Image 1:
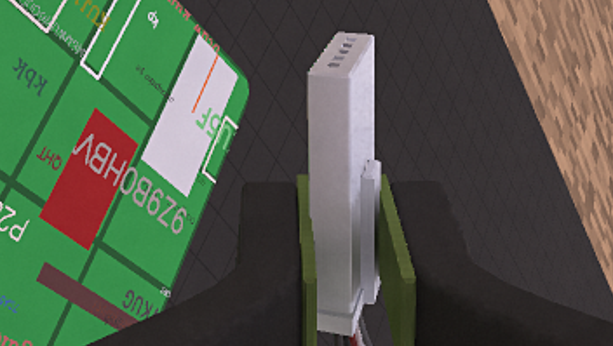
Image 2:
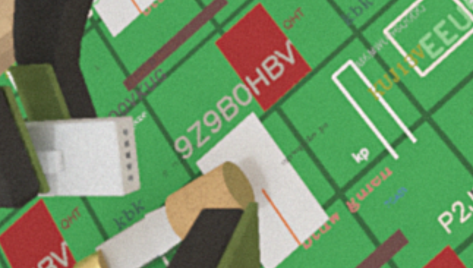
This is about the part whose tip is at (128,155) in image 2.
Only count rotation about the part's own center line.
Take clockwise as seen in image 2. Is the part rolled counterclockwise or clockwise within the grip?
clockwise

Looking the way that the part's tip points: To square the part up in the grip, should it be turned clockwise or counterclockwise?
clockwise

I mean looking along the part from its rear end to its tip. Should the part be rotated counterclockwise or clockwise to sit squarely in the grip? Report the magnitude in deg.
clockwise, 17 deg

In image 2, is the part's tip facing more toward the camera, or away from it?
toward
